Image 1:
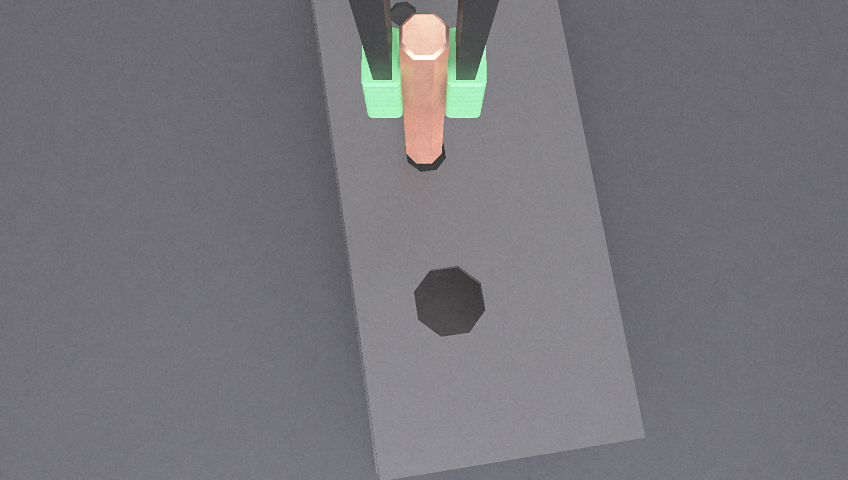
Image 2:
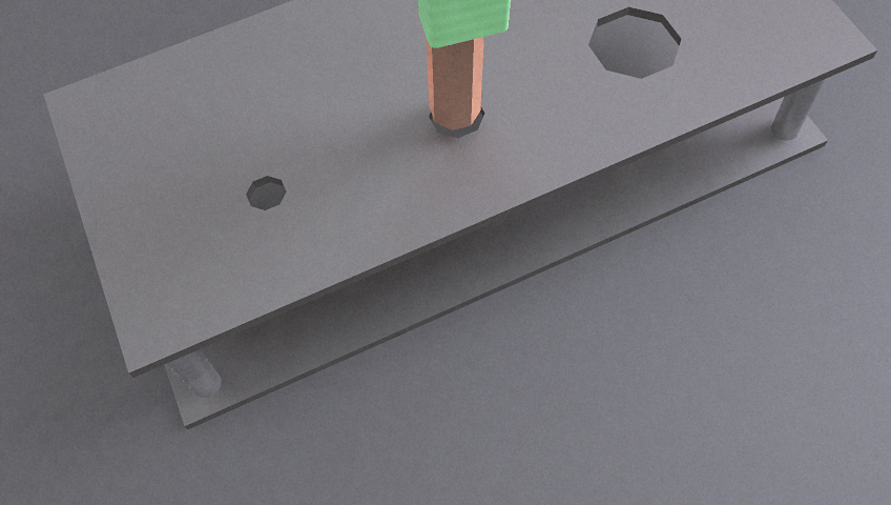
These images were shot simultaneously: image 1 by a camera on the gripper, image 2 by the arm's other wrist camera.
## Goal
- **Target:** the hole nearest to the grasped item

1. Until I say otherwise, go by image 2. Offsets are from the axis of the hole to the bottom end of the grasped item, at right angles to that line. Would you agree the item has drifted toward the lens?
Yes
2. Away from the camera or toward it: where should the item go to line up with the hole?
Away from it
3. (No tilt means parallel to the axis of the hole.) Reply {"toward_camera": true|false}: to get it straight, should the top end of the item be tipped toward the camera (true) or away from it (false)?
{"toward_camera": false}
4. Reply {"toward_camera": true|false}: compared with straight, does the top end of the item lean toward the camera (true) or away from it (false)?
{"toward_camera": true}
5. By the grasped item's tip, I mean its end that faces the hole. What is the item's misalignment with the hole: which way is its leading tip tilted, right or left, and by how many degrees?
Left, 3 degrees
